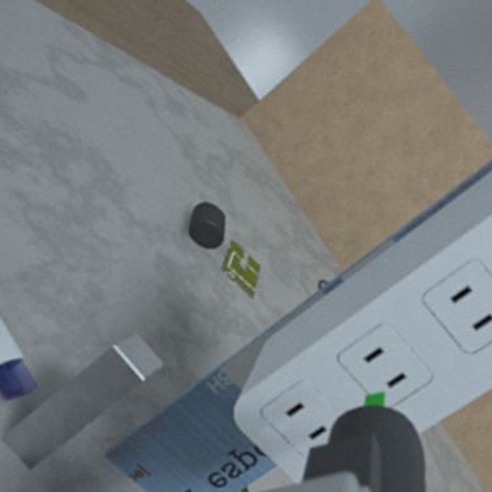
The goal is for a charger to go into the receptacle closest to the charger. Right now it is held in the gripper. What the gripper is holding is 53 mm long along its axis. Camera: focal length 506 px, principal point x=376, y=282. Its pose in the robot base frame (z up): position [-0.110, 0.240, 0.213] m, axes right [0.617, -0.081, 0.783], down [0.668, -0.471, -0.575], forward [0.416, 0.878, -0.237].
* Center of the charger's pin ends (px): x=381, y=410
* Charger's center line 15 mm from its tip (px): x=378, y=442
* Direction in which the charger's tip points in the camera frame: [0.07, -0.39, 0.92]
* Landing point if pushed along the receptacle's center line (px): x=381, y=379
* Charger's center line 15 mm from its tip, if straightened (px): x=380, y=441
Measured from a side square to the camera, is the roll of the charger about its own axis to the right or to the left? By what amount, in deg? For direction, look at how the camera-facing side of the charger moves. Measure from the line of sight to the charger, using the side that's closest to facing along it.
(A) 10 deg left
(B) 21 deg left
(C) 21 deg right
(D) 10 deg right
B
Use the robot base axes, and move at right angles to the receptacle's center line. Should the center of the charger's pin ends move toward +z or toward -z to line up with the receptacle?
+z
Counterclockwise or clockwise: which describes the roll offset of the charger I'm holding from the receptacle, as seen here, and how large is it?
Clockwise, 22°.
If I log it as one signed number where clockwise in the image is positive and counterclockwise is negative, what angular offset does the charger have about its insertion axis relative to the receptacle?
22°
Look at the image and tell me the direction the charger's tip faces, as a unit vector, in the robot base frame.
[0.17, 0.98, 0.06]
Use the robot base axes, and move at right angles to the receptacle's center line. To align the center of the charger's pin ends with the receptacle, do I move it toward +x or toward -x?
-x
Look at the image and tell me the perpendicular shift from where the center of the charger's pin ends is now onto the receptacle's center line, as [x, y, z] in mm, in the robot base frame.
[-3.0, 0.5, 3.9]
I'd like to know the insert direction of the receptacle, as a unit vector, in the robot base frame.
[0.16, 0.99, 0.00]
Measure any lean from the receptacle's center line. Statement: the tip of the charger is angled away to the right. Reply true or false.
true
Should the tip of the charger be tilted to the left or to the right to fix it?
The tip should be tilted to the left.
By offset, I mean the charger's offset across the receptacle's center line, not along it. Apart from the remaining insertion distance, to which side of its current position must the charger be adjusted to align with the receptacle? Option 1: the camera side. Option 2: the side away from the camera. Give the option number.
1
